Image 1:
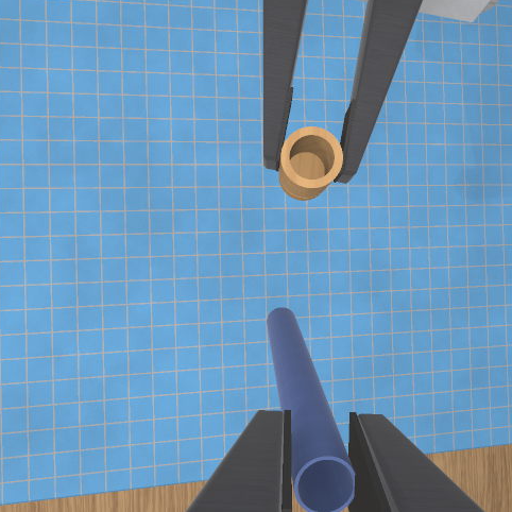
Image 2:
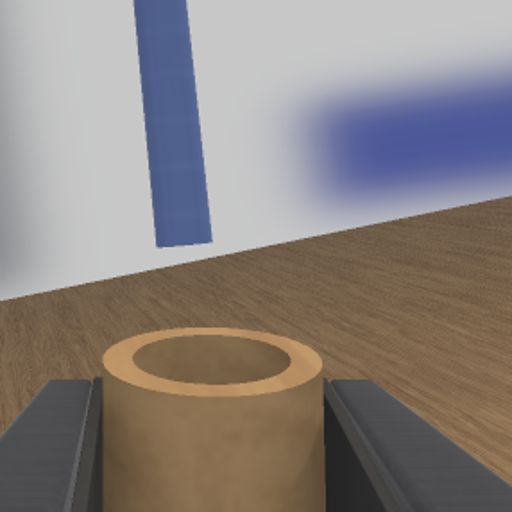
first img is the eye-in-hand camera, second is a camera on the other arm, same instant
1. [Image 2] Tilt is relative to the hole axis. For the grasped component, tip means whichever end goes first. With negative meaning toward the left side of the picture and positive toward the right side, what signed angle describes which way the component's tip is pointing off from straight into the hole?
+5.4°
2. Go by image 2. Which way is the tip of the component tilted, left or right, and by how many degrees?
Right, 5.4 degrees
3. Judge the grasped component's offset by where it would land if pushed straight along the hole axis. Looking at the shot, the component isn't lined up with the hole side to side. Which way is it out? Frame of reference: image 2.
Left
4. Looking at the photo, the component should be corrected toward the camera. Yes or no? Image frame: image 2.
Yes
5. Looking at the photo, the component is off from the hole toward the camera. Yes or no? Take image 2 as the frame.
No
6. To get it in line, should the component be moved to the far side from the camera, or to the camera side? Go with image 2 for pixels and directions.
To the camera side, 61.7 mm.
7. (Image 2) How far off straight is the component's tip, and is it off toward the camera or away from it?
7.7°, toward the camera
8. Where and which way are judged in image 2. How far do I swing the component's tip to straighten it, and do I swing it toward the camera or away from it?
7.7°, away from the camera
